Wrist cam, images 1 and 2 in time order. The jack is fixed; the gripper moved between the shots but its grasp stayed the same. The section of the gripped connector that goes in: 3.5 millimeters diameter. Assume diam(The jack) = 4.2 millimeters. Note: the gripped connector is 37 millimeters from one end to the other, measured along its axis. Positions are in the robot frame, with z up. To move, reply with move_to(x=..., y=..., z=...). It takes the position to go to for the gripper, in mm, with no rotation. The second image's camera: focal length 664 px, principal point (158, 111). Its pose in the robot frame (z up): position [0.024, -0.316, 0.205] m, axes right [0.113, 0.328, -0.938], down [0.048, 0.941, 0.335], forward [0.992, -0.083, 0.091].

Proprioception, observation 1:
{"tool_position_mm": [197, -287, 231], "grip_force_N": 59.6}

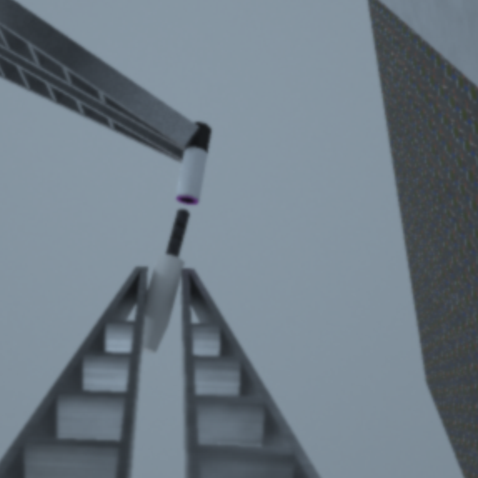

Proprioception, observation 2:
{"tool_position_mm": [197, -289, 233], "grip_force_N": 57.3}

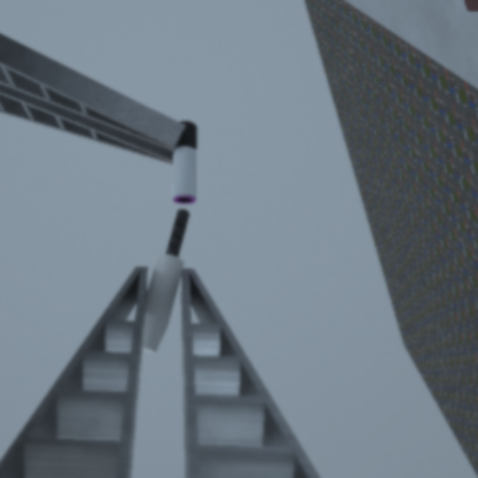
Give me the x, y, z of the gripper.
[197, -289, 233]

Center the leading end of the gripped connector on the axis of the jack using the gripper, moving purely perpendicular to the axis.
move_to(x=202, y=-287, z=234)

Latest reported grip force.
57.3 N
